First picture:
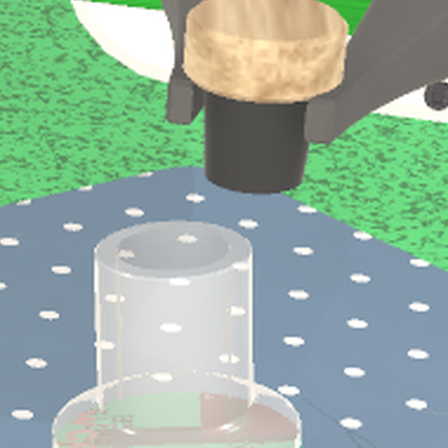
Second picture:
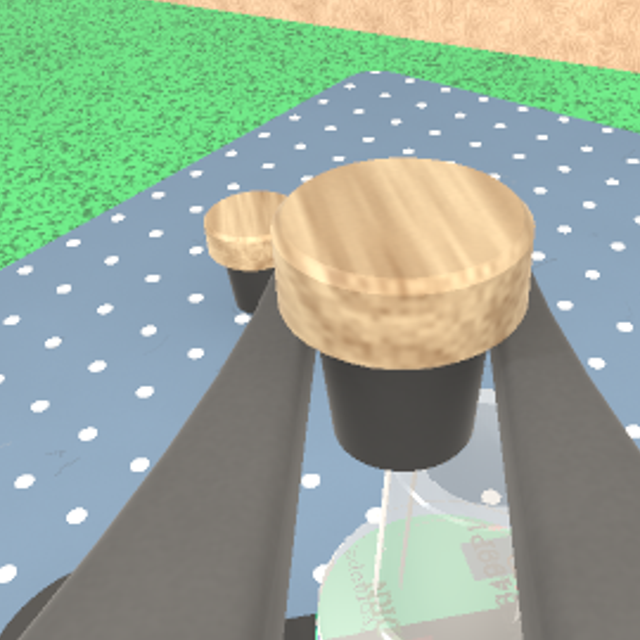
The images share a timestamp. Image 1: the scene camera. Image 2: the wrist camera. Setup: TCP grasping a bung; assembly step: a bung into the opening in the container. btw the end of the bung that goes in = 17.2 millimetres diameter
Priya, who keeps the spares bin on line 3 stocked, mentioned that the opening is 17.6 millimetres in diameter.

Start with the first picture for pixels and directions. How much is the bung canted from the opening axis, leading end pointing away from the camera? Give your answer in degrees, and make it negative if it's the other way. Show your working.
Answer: Leading end at (253, 175)
20 mm back along its center line: (264, 51)
If it were straight, that would be at (252, 50)
The difference has a component of 0.8 px towards the camera
At about 2.16 px/mm, that's 0.8 / 2.16 = 0.4 mm
Its tail end leans asin(0.4 / 20) = 1° that way, so its leading end points away from the camera
So: +1

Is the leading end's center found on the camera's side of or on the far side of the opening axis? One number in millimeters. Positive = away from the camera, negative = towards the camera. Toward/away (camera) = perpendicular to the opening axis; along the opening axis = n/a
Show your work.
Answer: The first picture: leading end at (253, 175), opening at (172, 248)
The second picture: leading end at (403, 420), opening at (488, 451)
Let g be the gap along the axis, d the offset away from the first picture's camera, and s the offset to the right in the first picture
s ≈ 12.5 mm
In the first picture it looks 10.8 mm out along the axis: 0.93 g + 0.37 d = 10.8
In the second picture it looks 1.3 mm out along the axis: 0.73 g - 0.61 d - 0.3 s = 1.3
Solving: g = 10.1 mm, d = 3.8 mm
So: +3.8

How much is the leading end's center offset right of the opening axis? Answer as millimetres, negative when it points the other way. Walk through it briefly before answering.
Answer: Leading end at (253, 175), opening at (172, 248)
Gap along the axis ≈ 10.2 mm
Pushed straight in, it lands at (254, 237)
Its miss has a component of 81.7 px right
Scale that way ≈ 6.52 px/mm
Offset = 81.7 / 6.52 = 12.5 mm
So: +12.5

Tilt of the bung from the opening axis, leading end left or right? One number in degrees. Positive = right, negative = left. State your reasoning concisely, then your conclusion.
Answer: Leading end at (253, 175)
20 mm back along its center line: (264, 51)
If it were straight, that would be at (252, 50)
The difference has a component of 12.0 px right
At about 6.7 px/mm, that's 12.0 / 6.7 = 1.8 mm
Its tail end leans asin(1.8 / 20) = 5° that way, so its leading end points left
So: -5
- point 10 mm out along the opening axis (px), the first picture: (171, 187)
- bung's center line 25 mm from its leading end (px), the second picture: (402, 216)
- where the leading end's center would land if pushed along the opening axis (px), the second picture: (395, 487)

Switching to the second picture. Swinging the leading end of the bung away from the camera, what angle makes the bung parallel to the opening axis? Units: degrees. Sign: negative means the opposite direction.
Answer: -1

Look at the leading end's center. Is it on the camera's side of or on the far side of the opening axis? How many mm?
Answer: camera's side, 8.4 mm

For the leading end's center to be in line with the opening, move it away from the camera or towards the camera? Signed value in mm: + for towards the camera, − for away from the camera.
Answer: -8.4

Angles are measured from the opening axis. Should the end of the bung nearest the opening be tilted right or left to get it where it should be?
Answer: left

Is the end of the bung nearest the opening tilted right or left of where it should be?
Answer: right
